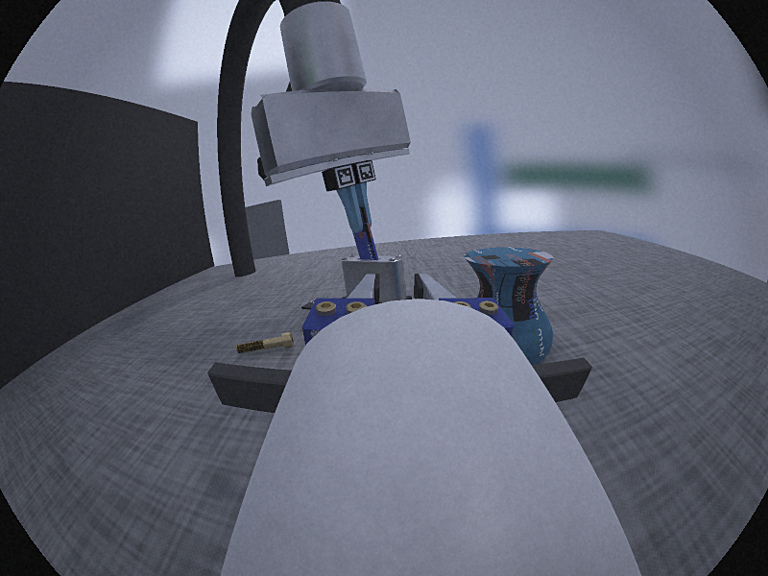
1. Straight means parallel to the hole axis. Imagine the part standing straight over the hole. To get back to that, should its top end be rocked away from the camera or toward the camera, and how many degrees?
Away from the camera, 4 degrees.

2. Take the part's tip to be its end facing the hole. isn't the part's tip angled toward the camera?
no

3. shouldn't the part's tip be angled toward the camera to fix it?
yes

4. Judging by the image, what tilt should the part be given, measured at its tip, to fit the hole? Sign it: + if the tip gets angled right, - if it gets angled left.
-8°
